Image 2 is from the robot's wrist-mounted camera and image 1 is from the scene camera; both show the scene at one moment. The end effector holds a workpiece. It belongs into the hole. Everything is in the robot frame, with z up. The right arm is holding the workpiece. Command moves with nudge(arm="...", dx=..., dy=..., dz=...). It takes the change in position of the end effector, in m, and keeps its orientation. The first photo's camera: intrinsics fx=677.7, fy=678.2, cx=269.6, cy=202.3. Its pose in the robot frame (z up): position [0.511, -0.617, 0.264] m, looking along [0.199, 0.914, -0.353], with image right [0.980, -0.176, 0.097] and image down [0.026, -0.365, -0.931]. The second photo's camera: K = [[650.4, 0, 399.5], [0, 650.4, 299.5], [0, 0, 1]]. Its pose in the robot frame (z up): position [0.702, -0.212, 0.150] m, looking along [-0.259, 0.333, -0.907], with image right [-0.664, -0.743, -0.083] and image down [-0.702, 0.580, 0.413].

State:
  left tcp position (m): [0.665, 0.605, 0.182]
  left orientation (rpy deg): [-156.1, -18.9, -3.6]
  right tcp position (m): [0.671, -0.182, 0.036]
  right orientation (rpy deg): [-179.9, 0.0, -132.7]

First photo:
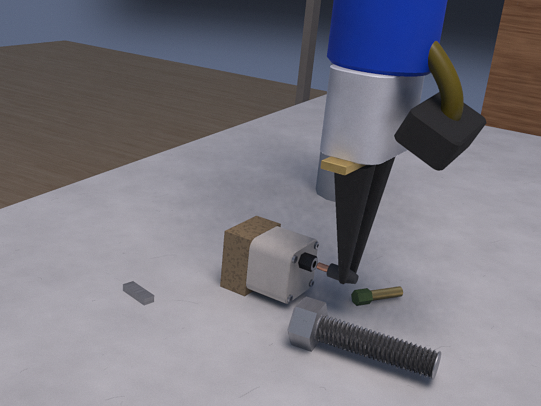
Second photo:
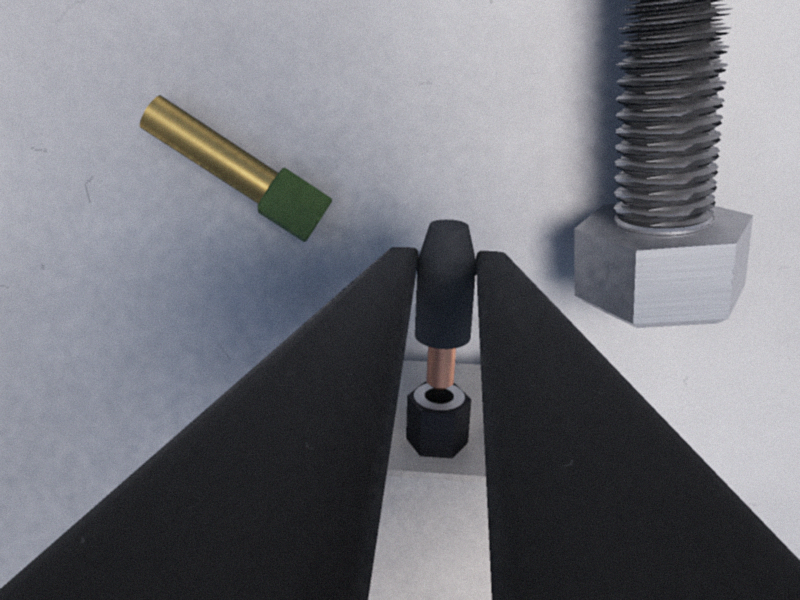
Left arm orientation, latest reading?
[-156.1, -18.9, -3.6]
